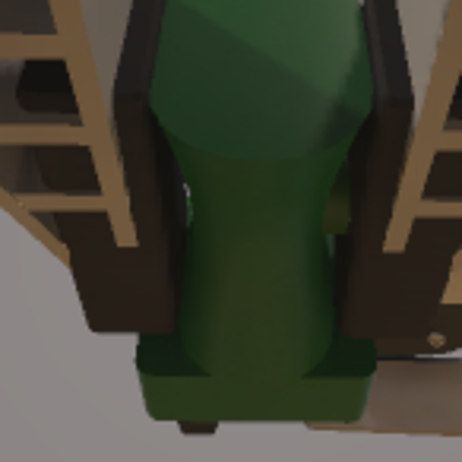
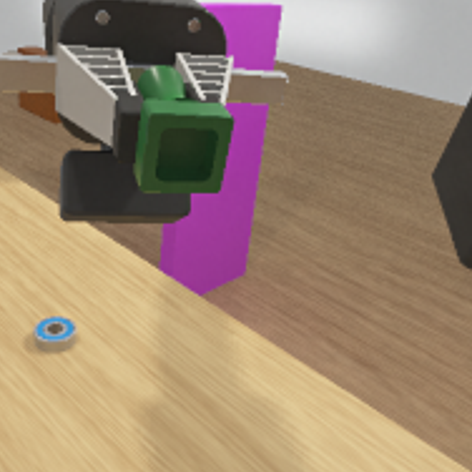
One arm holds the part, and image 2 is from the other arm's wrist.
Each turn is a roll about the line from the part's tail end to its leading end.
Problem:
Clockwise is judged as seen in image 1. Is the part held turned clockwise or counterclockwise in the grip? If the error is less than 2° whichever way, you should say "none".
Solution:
none
